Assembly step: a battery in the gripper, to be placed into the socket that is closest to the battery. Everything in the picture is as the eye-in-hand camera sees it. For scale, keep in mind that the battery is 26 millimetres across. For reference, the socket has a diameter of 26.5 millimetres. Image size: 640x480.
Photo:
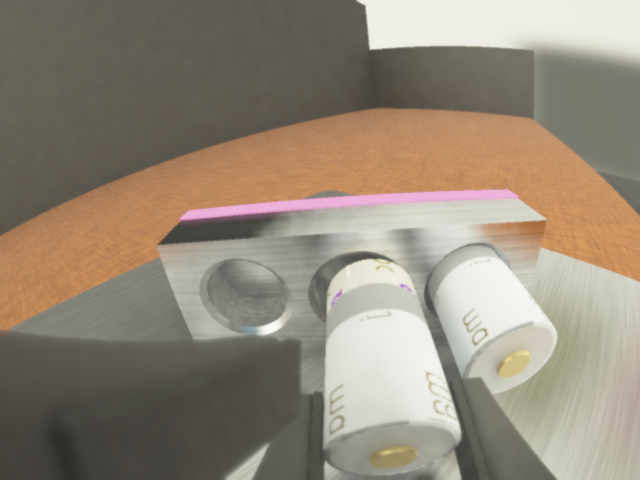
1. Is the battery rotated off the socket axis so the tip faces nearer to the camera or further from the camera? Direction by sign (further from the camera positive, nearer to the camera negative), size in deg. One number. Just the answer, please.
0.0
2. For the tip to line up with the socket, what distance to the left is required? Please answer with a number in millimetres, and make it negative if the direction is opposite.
3
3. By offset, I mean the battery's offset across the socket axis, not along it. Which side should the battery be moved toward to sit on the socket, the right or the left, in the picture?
left
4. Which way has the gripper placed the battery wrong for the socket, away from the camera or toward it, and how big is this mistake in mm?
Away from the camera, 1 mm.
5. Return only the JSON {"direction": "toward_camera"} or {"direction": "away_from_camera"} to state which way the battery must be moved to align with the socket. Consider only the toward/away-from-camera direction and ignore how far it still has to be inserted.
{"direction": "toward_camera"}
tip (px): (370, 295)
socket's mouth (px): (358, 295)
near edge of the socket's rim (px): (352, 257)
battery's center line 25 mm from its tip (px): (380, 358)
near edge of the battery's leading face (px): (365, 259)
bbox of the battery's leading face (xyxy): [327, 258, 412, 327]
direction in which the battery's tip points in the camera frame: [0.03, -0.45, 0.89]
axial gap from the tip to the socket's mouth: 0 mm
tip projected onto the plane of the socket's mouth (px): (370, 295)
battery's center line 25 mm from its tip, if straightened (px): (380, 358)
